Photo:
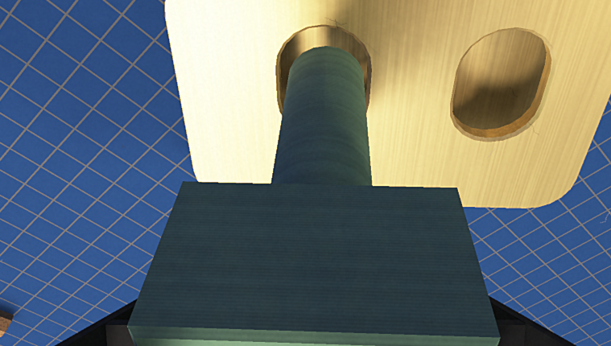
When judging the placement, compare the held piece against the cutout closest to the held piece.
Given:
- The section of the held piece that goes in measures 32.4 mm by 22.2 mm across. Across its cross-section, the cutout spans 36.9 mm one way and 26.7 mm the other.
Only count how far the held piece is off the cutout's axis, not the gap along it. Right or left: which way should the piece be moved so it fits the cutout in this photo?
left
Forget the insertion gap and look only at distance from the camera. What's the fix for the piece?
Move it toward the camera.
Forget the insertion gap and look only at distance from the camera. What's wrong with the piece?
Too far from the camera.
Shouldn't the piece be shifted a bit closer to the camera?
Yes
